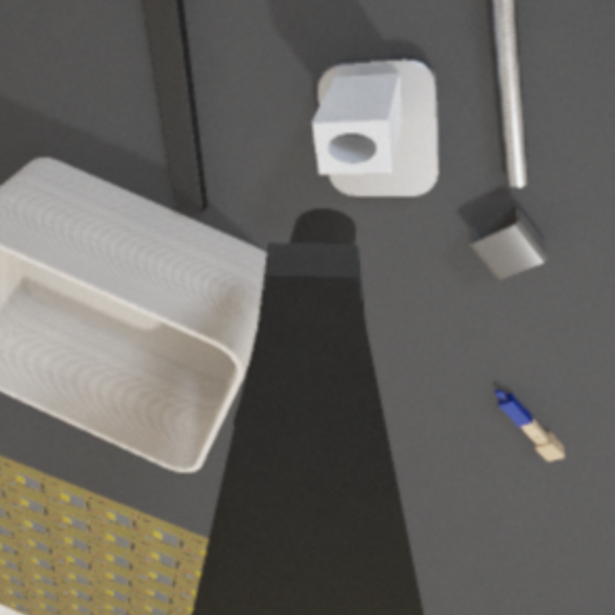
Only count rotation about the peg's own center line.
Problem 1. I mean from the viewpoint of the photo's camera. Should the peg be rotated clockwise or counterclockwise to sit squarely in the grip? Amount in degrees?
0°
